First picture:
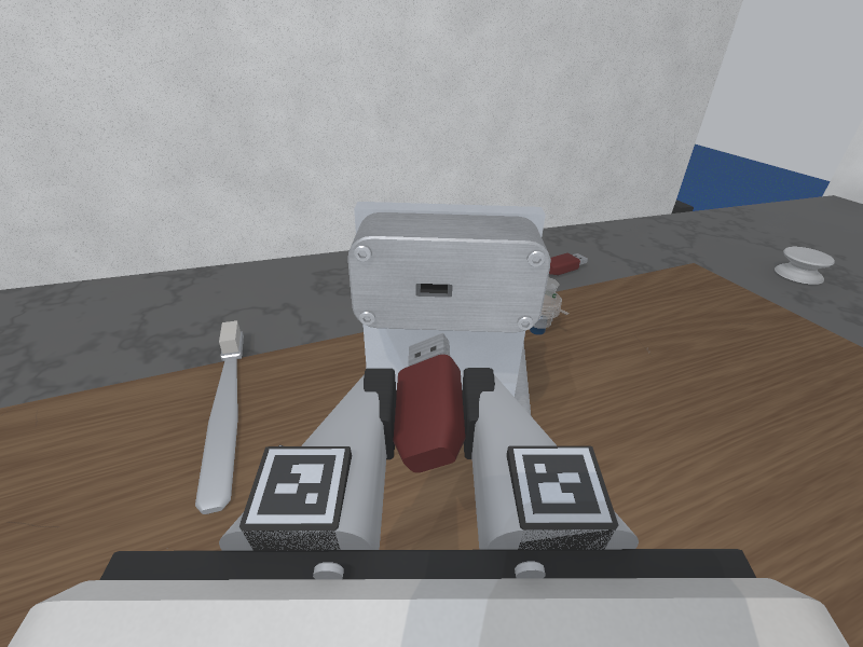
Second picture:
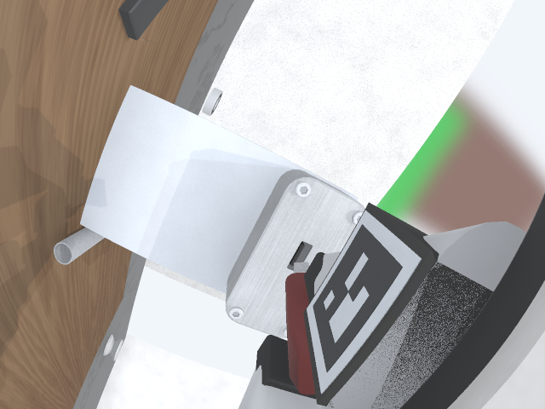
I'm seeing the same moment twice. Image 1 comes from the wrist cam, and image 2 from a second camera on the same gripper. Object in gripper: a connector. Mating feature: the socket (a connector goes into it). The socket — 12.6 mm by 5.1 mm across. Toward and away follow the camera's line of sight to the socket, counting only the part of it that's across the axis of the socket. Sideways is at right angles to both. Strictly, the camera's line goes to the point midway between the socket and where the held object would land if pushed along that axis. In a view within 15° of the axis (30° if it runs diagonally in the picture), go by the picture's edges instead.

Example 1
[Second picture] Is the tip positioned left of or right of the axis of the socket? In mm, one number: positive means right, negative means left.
-2.7
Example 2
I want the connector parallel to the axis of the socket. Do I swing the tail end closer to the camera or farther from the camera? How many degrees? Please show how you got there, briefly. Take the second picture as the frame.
Tip at (301, 279)
10 mm back along its center line: (304, 295)
If it were straight, that would be at (307, 296)
The difference has a component of 1.7 px closer to the camera
At about 2.95 px/mm, that's 1.7 / 2.95 = 0.6 mm
Its tail end leans asin(0.6 / 10) = 3° that way, so its tip points farther from the camera
So: Farther, 3°
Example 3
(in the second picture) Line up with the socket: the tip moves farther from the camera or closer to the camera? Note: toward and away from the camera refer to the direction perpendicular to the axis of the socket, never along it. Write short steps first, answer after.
The second picture: tip at (301, 279), socket at (299, 257)
The first picture: tip at (429, 343), socket at (434, 290)
Let g be the gap along the axis, d the offset away from the second picture's camera, and s the offset to the right in the second picture
s ≈ -2.7 mm
In the second picture it looks 6.6 mm out along the axis: 0.44 g + 0.9 d + 0.02 s = 6.6
In the first picture it looks 16.5 mm out along the axis: 0.49 g - 0.67 d - 0.55 s = 16.5
Solving: g = 24.4 mm, d = -4.5 mm
So: Farther
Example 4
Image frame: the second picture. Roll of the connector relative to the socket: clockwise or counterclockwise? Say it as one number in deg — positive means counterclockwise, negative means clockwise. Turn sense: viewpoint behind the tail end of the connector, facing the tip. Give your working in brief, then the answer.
Across its tip, its midline runs from (293, 279) to (308, 279)
Matched to the socket, that would run from (294, 276) to (307, 282)
So it's rolled about 29° counterclockwise
So: +29
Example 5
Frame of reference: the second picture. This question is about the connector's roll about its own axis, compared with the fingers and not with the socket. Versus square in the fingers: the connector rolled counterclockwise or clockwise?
Counterclockwise
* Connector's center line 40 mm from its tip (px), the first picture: (429, 456)
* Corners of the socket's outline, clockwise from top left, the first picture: (415, 283), (452, 284), (451, 297), (415, 296)
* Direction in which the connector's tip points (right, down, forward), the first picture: [0.00, -0.64, 0.77]
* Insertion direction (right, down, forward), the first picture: [0.03, -0.56, 0.83]
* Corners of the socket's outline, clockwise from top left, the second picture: (301, 240), (313, 245), (297, 272), (286, 268)
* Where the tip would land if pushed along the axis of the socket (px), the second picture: (289, 249)
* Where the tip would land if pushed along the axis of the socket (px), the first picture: (431, 303)
